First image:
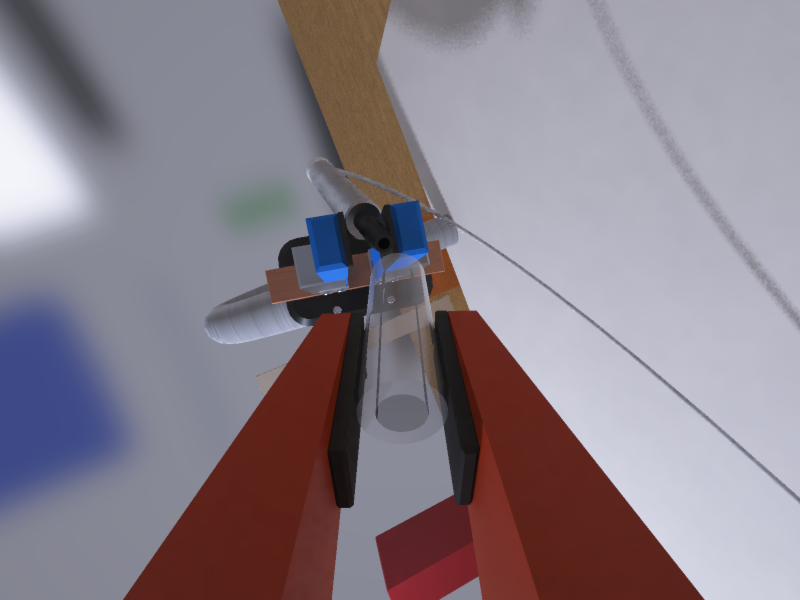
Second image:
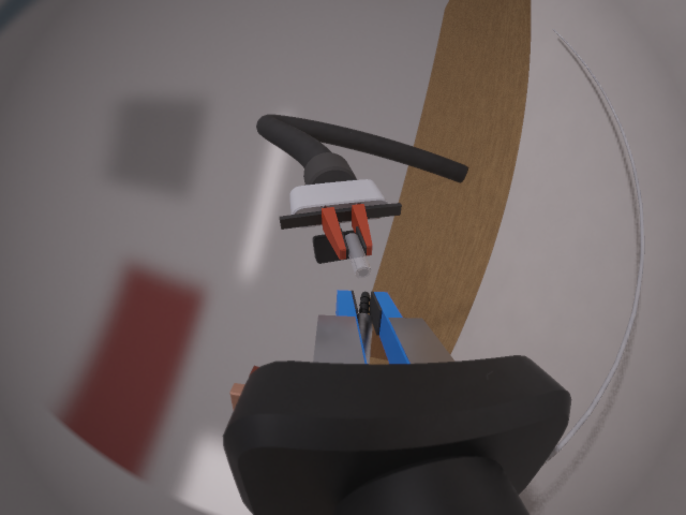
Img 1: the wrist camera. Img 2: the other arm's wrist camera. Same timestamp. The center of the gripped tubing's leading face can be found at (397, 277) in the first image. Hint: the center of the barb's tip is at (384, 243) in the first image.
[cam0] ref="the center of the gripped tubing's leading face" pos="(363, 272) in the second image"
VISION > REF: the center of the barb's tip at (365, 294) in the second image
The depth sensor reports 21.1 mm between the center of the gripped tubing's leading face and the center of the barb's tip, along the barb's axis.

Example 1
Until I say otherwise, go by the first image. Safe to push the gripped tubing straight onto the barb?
Not yet. Tilt the gripped tubing's rear end 19° right, pivoting on its leading end. Shift the gripped tubing 3.4 mm right. Then guide it straight on.
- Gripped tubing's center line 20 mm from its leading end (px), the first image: (399, 323)
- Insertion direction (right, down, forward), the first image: [-0.35, -0.48, 0.81]
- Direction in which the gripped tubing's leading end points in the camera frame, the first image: [-0.02, -0.51, 0.86]
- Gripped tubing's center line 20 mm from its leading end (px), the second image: (357, 256)
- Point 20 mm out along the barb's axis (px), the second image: (367, 274)
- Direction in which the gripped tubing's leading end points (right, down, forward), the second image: [0.20, 0.66, -0.72]
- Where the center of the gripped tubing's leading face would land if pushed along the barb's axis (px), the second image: (361, 293)
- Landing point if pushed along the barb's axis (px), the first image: (373, 246)
